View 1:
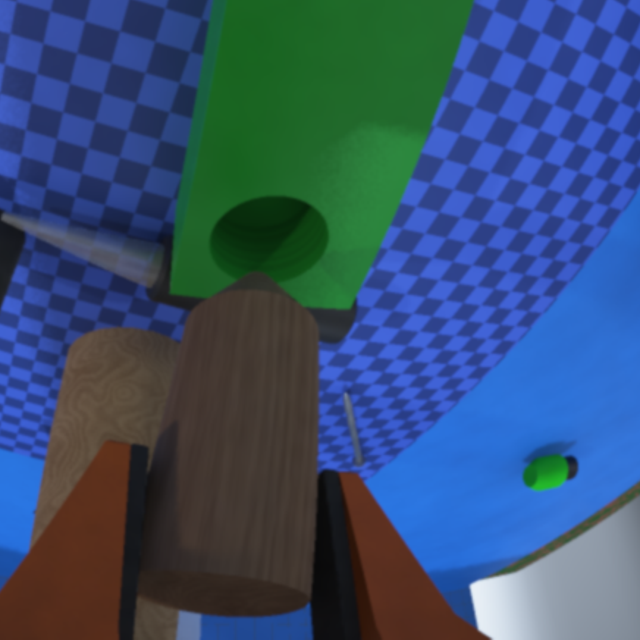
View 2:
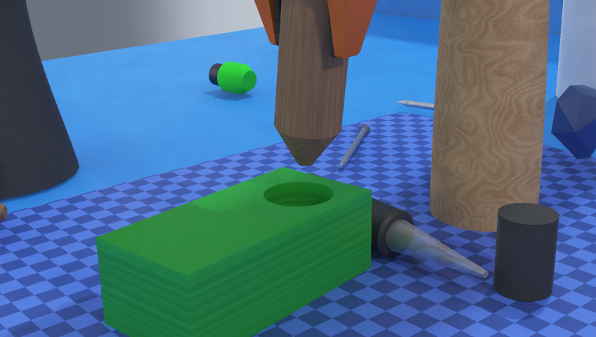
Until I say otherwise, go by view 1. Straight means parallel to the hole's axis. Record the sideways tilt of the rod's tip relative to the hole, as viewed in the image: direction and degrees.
Right, 7°
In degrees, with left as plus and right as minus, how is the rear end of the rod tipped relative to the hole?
+7°
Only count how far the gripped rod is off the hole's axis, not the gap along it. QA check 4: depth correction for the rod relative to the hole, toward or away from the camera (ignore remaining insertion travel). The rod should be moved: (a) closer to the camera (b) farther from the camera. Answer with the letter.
b
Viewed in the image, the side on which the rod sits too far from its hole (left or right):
Left
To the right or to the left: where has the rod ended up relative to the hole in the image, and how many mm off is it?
To the left, 3 mm
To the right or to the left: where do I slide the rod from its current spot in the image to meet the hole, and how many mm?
To the right, 3 mm
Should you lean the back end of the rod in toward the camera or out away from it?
away
